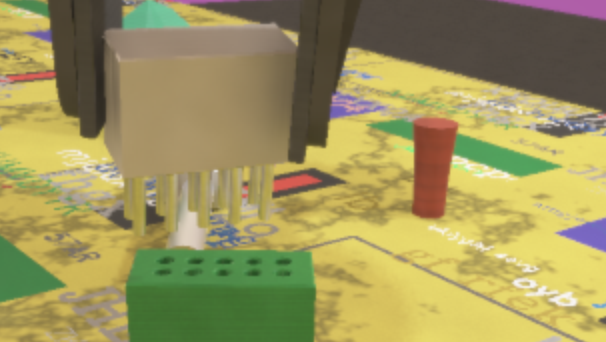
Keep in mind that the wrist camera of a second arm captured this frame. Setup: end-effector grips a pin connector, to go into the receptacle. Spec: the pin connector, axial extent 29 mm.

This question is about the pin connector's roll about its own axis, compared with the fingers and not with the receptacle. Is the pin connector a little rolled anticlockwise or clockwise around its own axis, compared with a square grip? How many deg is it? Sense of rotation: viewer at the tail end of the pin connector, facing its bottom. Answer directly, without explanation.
anticlockwise, 26°
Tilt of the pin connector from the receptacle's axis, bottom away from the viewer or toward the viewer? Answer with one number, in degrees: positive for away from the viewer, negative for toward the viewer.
11
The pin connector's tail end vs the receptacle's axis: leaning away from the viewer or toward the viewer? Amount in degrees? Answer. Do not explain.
toward, 11°
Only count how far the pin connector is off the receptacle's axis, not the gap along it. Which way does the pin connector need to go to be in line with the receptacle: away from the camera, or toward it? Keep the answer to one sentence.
It needs to go away from the camera.
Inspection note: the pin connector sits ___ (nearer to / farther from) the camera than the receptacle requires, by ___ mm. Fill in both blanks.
Nearer to, 8 mm
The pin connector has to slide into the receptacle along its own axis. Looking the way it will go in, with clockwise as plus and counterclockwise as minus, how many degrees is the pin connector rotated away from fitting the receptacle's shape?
-21°
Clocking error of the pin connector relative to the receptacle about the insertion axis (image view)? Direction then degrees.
CCW 21 deg
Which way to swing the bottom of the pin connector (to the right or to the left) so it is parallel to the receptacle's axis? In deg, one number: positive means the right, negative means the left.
3
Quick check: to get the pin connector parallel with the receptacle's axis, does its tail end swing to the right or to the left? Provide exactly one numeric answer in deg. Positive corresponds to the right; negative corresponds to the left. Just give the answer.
-3
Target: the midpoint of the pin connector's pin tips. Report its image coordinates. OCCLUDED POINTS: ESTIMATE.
(198, 217)
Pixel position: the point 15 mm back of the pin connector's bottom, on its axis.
(200, 129)
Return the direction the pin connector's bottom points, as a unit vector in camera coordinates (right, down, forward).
[-0.12, 0.78, 0.61]
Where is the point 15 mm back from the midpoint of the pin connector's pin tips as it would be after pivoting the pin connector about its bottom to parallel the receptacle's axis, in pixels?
(195, 122)
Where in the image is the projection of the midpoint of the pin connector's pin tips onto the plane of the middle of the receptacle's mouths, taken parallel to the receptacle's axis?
(200, 284)
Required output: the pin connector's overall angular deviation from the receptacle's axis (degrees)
11°
